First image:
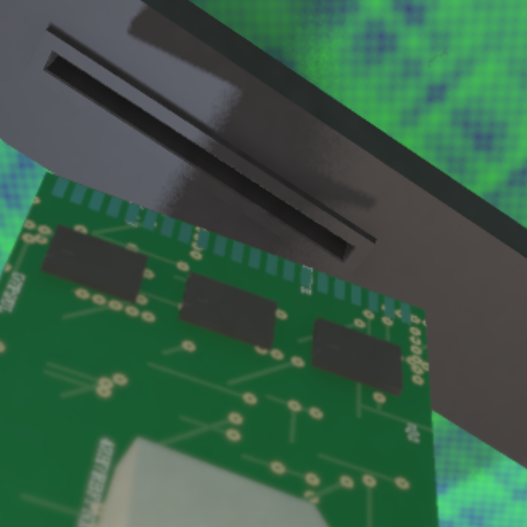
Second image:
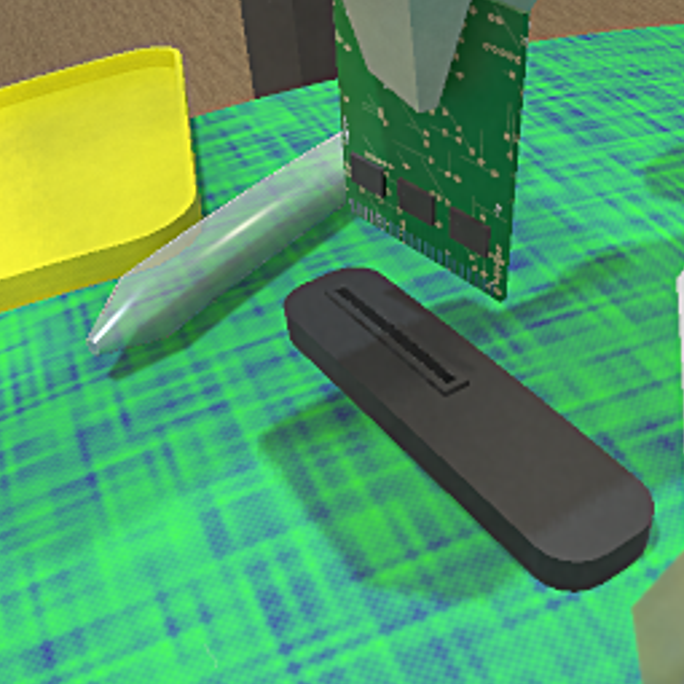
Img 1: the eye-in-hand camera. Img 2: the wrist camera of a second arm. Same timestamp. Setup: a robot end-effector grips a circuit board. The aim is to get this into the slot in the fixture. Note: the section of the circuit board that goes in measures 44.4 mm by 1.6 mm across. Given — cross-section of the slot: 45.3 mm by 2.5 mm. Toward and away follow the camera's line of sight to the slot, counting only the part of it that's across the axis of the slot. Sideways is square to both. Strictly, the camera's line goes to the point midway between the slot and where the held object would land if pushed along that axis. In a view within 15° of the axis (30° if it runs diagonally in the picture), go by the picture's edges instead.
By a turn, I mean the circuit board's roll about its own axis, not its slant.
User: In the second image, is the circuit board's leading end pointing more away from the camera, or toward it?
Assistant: Away

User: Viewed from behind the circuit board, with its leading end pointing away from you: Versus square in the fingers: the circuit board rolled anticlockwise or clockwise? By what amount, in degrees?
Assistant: 10° anticlockwise

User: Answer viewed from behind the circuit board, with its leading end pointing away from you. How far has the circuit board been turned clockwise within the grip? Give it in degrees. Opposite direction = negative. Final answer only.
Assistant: -10
